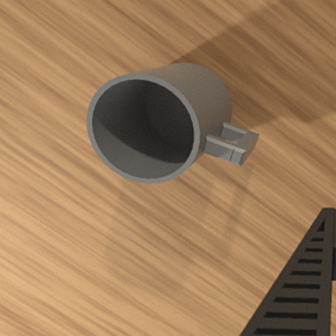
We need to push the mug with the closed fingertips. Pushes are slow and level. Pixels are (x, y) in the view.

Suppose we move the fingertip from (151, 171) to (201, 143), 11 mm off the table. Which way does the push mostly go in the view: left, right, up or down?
right

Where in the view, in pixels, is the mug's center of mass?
(179, 118)

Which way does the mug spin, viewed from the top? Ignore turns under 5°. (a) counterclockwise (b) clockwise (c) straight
a
